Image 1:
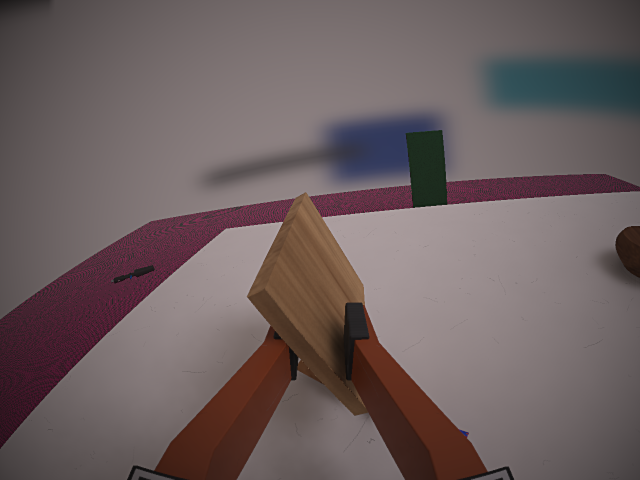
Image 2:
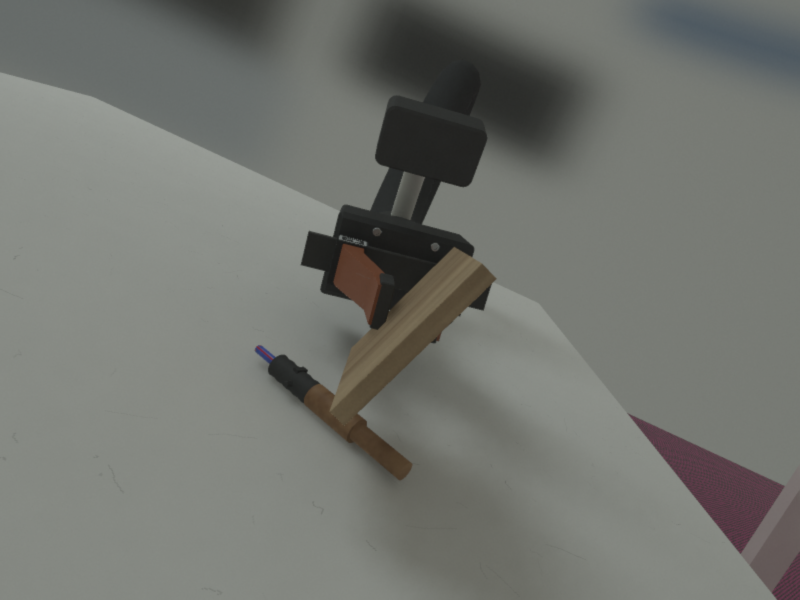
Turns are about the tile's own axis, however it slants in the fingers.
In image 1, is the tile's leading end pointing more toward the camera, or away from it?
Away

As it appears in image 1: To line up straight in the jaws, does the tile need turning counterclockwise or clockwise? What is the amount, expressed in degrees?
Clockwise, 31 degrees

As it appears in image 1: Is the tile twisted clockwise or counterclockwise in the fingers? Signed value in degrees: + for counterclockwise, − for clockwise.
31
